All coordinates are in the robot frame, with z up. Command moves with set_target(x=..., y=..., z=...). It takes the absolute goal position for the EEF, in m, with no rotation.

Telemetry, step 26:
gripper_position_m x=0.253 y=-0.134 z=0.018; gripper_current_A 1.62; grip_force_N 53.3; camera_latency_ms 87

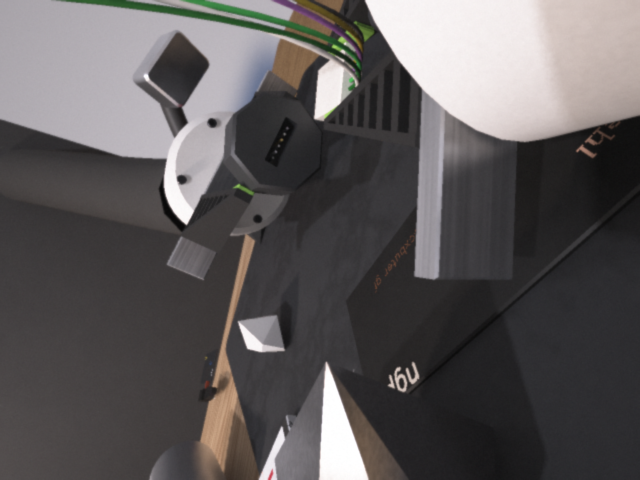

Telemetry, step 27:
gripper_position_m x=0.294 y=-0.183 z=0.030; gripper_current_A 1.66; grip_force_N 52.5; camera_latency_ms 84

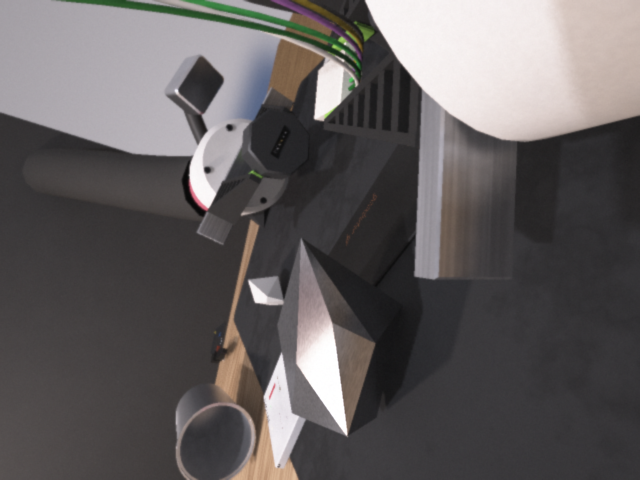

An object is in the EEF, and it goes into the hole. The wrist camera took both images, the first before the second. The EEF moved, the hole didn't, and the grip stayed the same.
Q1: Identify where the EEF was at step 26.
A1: x=0.253 y=-0.134 z=0.018
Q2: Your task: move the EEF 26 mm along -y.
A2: set_target(x=0.294, y=-0.209, z=0.030)
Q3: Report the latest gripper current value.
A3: 1.66 A
